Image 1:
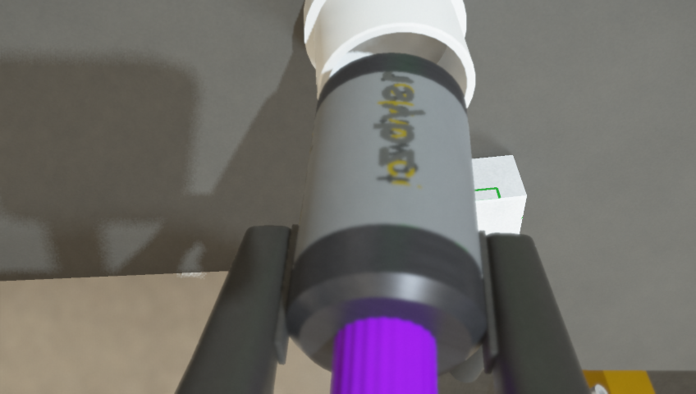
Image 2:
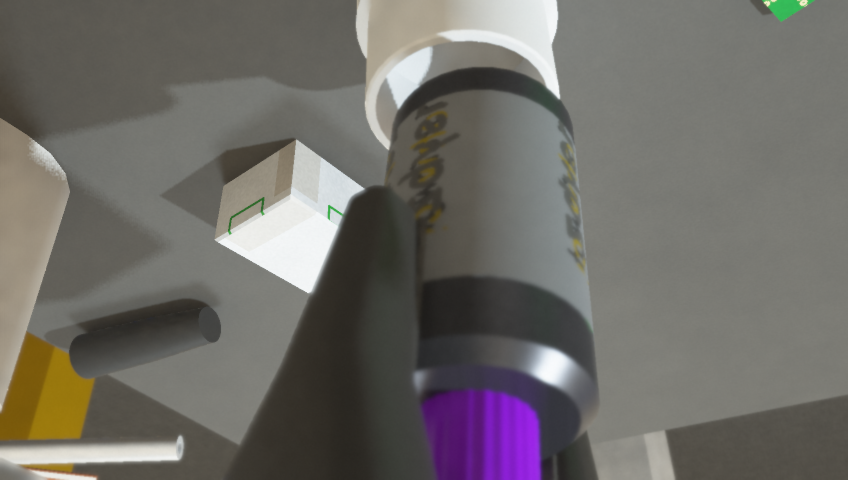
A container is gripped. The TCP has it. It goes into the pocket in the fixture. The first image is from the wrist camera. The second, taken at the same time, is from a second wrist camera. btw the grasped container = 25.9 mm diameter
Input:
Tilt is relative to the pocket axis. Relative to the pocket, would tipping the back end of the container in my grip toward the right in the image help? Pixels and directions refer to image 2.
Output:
Yes
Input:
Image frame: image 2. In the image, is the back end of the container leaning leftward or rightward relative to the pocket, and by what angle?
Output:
Leftward, 4°
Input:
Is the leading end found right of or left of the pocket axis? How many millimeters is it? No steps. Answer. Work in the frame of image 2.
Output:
2.7 mm right
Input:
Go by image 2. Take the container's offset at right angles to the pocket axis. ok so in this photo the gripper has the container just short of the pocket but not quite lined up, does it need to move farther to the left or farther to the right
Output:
farther to the left
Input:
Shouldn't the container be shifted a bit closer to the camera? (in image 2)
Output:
No
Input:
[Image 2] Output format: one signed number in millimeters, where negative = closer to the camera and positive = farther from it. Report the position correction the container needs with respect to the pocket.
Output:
4.1
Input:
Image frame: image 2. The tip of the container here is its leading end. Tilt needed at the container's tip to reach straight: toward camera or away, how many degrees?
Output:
Toward, 6°
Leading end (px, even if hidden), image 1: (391, 107)
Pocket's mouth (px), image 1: (396, 93)
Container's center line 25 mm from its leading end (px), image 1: (388, 215)
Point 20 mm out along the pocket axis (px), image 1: (410, 167)
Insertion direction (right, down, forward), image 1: [-0.07, -0.73, 0.68]
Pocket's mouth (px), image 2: (462, 109)
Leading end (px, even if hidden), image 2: (481, 133)
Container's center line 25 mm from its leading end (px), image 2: (479, 265)
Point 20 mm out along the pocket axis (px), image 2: (469, 210)
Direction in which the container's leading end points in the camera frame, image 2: [0.06, -0.74, 0.67]
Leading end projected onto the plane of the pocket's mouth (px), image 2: (477, 88)
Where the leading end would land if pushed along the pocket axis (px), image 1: (385, 75)
